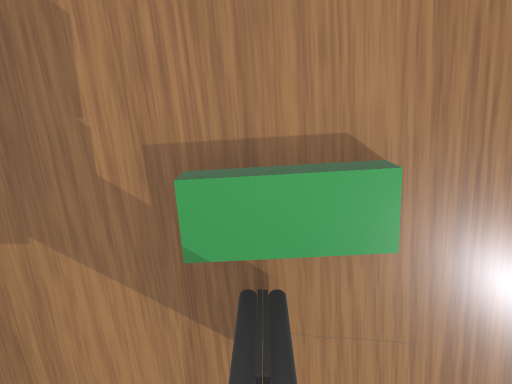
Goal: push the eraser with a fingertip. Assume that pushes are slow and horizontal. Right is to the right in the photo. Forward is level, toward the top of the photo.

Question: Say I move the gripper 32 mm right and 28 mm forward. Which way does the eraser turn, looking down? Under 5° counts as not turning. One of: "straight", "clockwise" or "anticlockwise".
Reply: anticlockwise
